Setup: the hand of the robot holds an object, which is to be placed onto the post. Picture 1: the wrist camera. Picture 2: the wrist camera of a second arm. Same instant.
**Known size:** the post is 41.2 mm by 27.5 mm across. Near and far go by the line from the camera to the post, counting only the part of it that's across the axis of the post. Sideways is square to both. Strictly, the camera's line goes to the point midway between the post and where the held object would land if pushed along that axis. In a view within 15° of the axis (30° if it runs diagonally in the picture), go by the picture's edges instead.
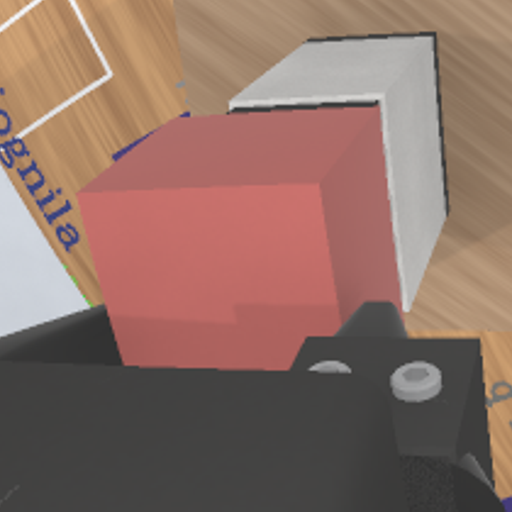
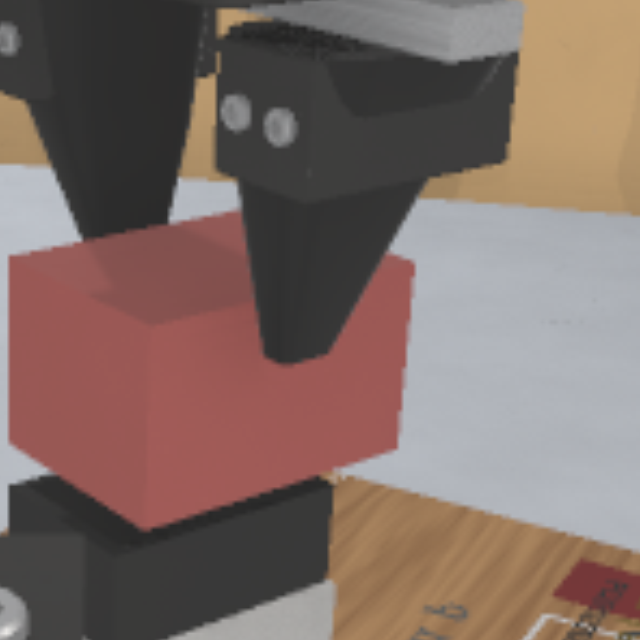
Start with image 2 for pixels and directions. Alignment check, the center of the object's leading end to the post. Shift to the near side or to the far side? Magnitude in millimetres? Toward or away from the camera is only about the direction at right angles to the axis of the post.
1 mm to the far side
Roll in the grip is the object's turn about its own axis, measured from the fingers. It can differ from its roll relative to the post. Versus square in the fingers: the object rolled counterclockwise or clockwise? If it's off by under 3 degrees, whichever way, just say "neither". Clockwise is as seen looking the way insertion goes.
neither
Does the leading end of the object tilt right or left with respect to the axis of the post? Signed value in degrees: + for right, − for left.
0
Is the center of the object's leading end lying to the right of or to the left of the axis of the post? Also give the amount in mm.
5 mm right
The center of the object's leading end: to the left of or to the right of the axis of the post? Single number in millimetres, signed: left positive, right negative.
-5
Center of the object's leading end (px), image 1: (294, 254)
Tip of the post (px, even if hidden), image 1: (290, 252)
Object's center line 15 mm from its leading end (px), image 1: (263, 301)
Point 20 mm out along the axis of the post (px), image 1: (249, 313)
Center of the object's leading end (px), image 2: (203, 448)
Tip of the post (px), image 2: (171, 485)
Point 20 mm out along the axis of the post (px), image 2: (176, 362)
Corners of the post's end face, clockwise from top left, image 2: (8, 485), (220, 423), (334, 484), (115, 557)
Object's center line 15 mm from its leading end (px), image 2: (207, 355)
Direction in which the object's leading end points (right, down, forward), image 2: [-0.02, 0.91, 0.42]
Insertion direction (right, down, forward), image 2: [-0.01, 0.91, 0.42]
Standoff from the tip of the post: 7 mm
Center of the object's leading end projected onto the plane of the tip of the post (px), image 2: (202, 488)
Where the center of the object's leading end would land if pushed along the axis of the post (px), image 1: (307, 235)
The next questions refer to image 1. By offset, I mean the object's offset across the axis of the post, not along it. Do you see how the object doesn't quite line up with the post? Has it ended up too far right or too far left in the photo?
It's ended up too far right.
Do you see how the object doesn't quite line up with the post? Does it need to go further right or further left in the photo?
It needs to go further left.
